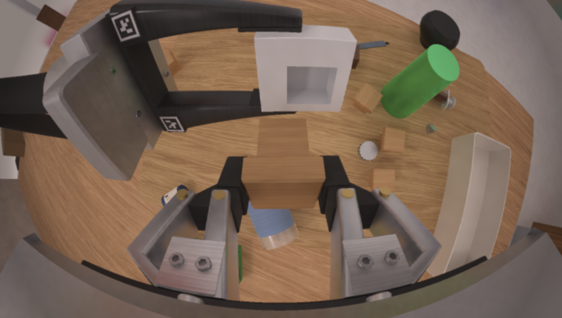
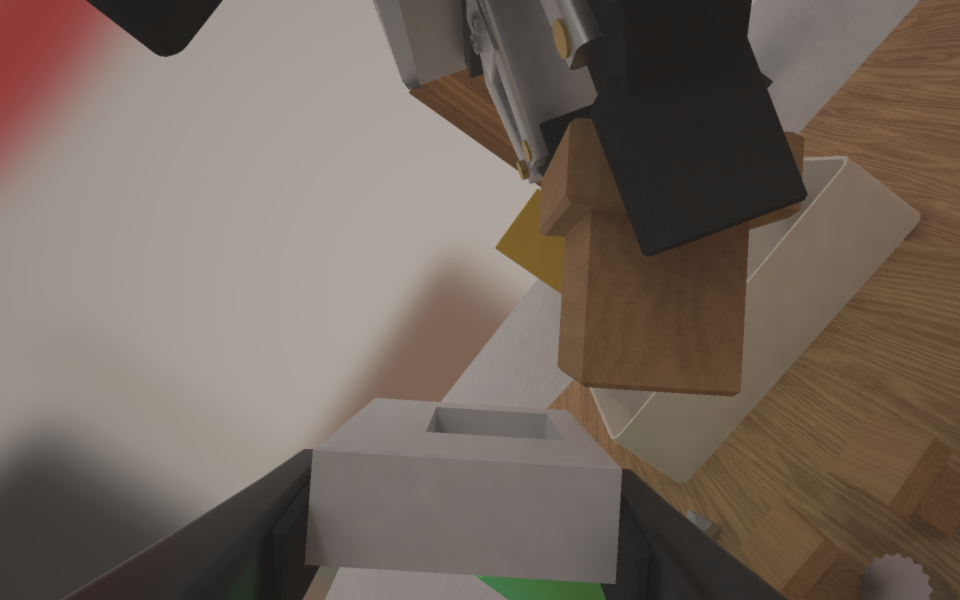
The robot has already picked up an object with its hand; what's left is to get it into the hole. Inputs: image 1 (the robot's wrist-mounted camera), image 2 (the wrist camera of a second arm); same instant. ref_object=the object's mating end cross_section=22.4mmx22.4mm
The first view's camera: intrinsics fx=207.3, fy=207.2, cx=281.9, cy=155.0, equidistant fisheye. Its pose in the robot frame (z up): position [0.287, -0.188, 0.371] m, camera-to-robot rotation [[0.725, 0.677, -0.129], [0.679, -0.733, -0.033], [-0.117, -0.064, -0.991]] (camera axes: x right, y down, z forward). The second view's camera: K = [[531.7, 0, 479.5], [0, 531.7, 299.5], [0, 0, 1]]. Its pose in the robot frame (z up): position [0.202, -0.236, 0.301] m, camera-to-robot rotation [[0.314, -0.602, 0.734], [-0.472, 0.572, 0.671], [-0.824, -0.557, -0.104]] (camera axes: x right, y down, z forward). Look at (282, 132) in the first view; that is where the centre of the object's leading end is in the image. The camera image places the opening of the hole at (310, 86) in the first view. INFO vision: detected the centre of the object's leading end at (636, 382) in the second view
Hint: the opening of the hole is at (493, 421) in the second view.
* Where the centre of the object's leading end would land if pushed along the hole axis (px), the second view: (633, 448)
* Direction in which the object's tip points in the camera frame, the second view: [-0.06, 1.00, -0.02]
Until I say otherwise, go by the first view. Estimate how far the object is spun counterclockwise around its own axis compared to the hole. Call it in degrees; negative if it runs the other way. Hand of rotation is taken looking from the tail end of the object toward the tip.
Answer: 0.0
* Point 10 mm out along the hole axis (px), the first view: (313, 99)
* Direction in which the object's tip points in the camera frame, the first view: [-0.01, -0.83, 0.56]
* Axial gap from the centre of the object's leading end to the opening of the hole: 10.6 mm
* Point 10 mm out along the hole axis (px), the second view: (496, 368)
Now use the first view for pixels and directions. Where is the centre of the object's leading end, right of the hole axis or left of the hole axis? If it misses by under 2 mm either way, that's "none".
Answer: Left
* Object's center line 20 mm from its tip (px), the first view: (283, 164)
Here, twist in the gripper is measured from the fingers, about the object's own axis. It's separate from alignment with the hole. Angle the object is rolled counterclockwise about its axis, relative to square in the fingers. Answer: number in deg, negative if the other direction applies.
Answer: 0.0
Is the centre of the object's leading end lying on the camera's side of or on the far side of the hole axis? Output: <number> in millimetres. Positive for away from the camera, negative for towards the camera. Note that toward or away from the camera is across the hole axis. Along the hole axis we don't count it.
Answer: 20.7
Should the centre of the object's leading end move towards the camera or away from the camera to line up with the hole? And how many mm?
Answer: 20.7 mm towards
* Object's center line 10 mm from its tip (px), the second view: (640, 320)
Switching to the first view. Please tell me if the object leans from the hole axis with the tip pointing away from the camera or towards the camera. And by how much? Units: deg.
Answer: 0.0°
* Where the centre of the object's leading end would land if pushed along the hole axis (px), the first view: (282, 118)
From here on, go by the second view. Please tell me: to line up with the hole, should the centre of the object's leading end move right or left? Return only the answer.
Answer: Left
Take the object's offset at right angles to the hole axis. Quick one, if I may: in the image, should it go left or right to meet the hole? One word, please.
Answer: left
